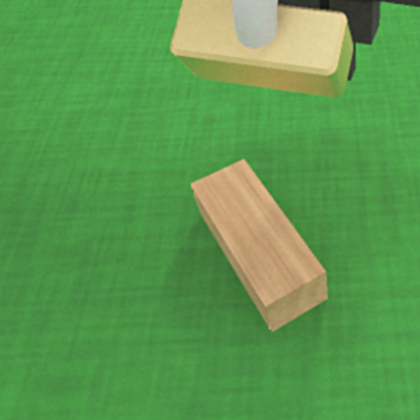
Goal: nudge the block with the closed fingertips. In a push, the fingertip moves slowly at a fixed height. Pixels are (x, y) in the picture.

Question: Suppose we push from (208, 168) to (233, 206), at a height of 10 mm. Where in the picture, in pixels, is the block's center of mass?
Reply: (257, 239)

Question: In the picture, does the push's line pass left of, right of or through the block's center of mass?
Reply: Through it

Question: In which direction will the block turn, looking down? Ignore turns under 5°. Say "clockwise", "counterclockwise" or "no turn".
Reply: no turn
